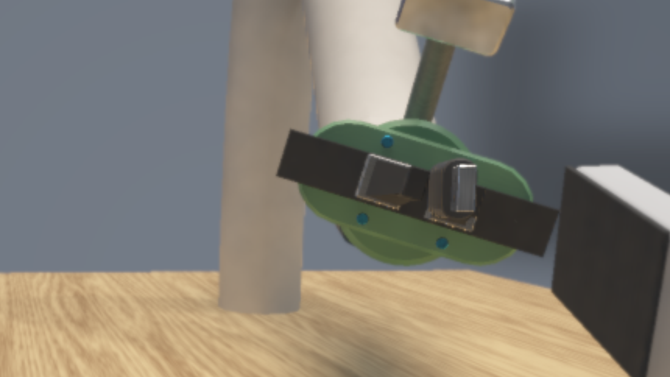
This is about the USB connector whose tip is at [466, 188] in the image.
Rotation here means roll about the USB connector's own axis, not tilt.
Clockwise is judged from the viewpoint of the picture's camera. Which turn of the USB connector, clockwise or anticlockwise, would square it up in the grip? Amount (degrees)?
16° clockwise
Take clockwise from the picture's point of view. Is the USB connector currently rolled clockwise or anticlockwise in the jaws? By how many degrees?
16° anticlockwise
